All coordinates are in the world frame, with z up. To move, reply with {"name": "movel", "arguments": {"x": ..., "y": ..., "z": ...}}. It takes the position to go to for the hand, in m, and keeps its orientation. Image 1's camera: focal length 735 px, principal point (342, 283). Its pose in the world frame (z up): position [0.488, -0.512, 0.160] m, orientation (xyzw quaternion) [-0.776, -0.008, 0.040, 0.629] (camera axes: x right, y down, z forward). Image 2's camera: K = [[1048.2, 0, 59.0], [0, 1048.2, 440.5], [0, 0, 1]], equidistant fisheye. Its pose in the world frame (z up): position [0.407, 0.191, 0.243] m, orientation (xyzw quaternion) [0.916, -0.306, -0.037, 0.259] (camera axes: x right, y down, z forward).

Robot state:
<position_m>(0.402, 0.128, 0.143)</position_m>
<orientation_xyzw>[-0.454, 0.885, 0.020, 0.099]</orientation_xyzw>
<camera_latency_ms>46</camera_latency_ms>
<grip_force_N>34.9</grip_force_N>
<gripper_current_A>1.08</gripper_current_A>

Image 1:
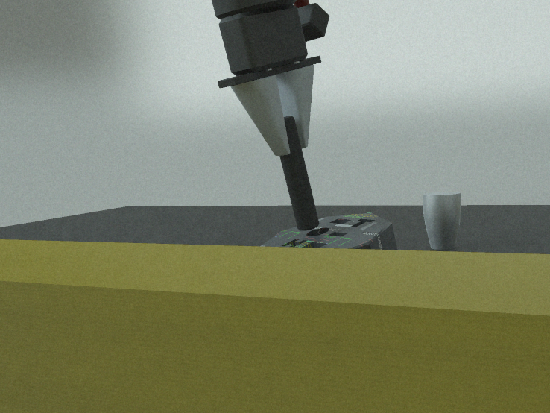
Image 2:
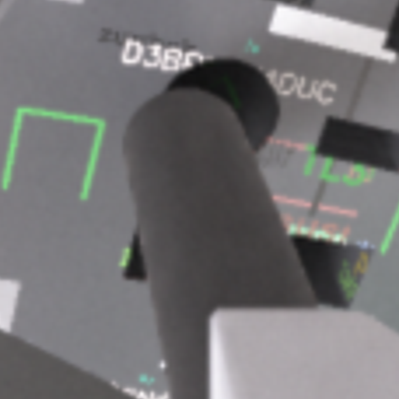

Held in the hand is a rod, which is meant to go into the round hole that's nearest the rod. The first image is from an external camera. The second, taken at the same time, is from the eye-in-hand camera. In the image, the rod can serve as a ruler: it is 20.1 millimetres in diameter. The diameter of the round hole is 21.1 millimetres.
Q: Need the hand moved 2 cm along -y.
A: {"name": "movel", "arguments": {"x": 0.402, "y": 0.108, "z": 0.143}}
